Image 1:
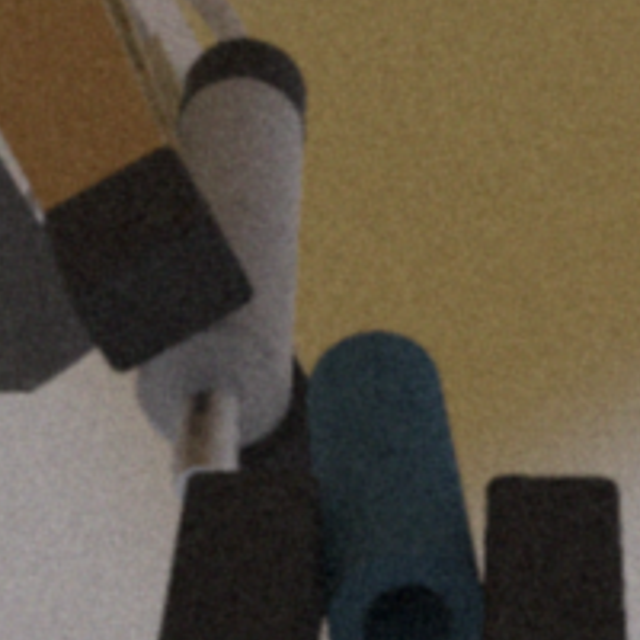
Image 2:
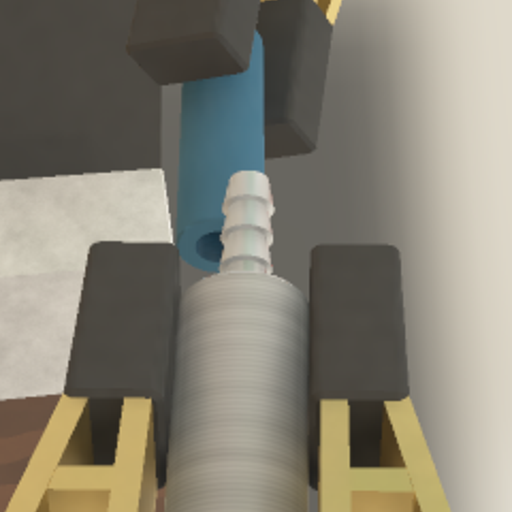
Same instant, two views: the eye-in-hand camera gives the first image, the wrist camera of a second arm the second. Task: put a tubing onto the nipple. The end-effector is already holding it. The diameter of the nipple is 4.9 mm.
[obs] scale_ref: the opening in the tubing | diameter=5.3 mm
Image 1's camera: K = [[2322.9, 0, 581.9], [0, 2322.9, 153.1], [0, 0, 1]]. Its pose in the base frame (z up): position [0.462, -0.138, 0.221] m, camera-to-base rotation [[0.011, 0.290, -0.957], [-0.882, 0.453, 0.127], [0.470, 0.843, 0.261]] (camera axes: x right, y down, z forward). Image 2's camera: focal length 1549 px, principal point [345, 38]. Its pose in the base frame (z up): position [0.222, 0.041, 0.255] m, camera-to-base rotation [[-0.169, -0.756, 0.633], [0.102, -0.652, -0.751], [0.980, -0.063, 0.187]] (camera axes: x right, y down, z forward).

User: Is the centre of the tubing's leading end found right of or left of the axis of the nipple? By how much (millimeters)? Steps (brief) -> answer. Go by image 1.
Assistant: Leading end at [374, 389], nipple at [202, 489]
Gap along the axis ≈ 2.6 mm
Pushed straight on, it lands at [373, 370]
Its miss has a component of 165.5 px right
Scale that way ≈ 14.05 px/mm
Offset = 165.5 / 14.05 = 11.8 mm
Answer: Right, 11.8 mm

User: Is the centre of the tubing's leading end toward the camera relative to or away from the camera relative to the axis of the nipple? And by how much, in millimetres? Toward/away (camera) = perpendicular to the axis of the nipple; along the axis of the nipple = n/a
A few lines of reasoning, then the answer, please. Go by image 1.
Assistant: Image 1: leading end at [374, 389], nipple at [202, 489]
Image 2: leading end at [220, 247], nipple at [249, 182]
Let g be the gap along the axis, d the offset away from image 1's camera, and s the offset to the right in image 1
s ≈ 11.8 mm
In image 1 it looks -7.9 mm out along the axis: 0.55 g + 0.83 d - 0.05 s = -7.9
In image 2 it looks -6.9 mm out along the axis: 0.81 g + 0.3 d - 0.5 s = -6.9
Solving: g = 2.7 mm, d = -10.6 mm
Answer: Toward, 10.6 mm

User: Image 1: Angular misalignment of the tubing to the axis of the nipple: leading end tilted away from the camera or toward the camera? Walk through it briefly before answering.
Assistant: If it were straight, the tubing would be seen about 31° from end-on
It's seen about 27° from end-on
Its tail end leans 31 - 27 = 4° toward the camera, so its leading end points away from the camera
Answer: Away
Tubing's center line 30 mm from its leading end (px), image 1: [407, 623]
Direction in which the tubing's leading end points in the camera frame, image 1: [-0.15, -0.36, 0.92]
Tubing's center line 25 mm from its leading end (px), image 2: [222, 76]
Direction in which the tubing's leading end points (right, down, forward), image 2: [0.05, 0.70, -0.71]
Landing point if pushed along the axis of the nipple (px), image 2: [219, 267]

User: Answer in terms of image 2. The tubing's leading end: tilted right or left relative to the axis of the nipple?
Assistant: Right

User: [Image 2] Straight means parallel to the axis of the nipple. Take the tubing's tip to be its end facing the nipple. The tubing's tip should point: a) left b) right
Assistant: a

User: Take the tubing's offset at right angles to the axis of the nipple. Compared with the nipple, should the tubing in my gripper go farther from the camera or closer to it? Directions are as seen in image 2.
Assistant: It should go closer to the camera.

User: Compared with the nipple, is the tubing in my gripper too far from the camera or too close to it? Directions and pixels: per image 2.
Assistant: It's too far from the camera.
